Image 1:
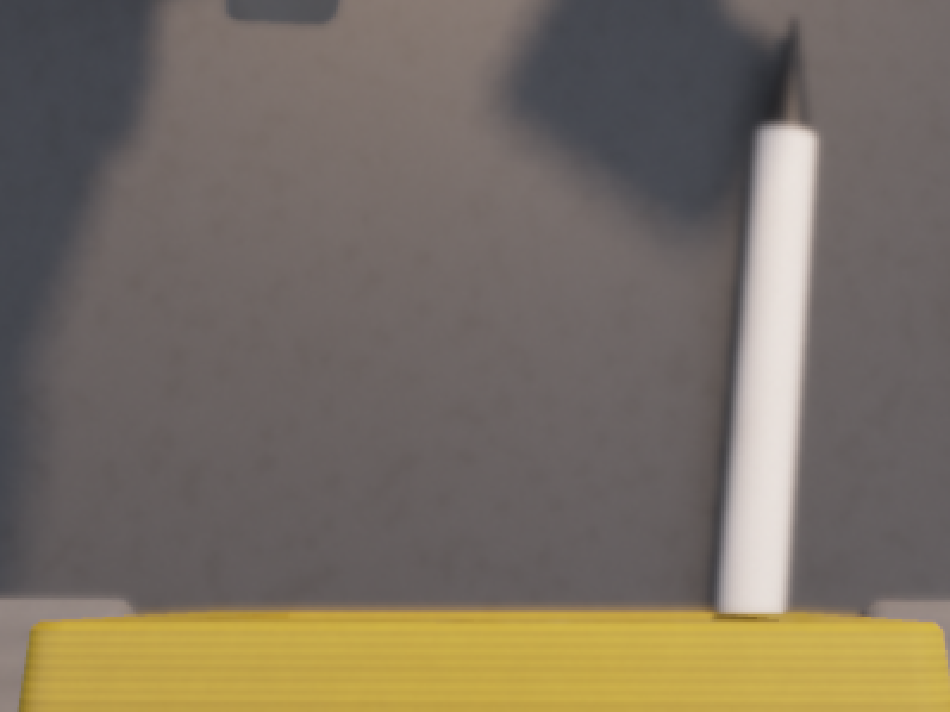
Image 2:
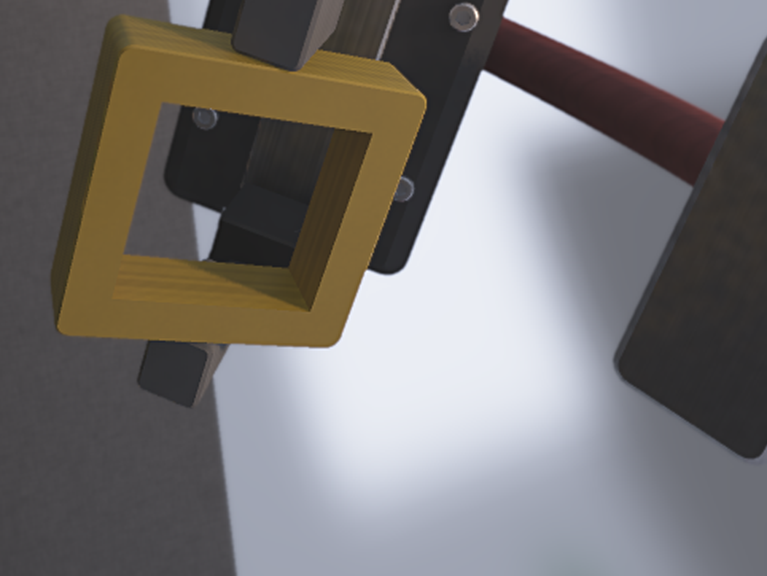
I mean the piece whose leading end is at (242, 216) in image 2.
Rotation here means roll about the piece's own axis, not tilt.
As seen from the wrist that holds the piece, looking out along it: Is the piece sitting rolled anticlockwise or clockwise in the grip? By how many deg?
0 degrees
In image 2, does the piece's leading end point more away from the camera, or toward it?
Toward
